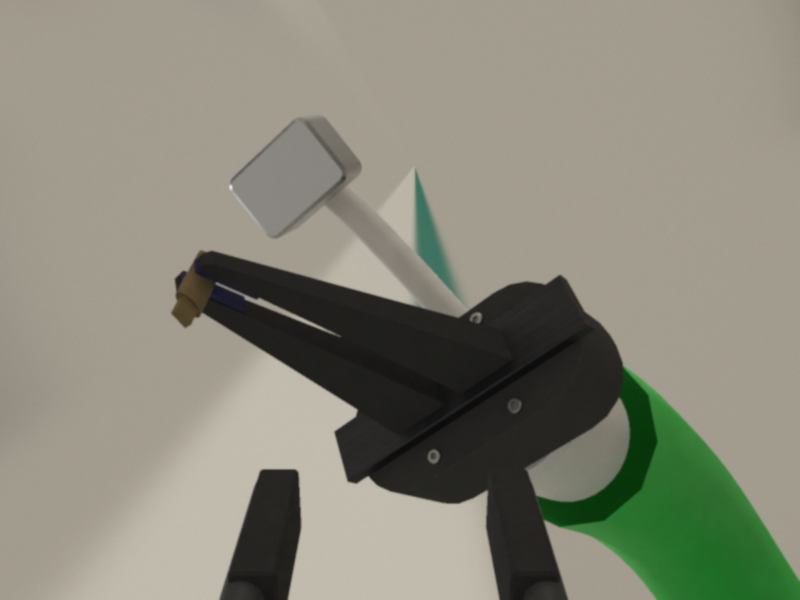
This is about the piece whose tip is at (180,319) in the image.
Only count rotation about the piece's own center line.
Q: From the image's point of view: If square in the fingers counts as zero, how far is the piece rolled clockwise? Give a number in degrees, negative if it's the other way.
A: 9

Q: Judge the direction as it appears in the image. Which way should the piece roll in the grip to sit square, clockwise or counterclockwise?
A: counterclockwise

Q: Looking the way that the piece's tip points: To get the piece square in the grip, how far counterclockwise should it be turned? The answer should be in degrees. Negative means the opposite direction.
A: -9

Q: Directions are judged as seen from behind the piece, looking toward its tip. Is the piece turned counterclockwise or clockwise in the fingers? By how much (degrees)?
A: counterclockwise, 9°
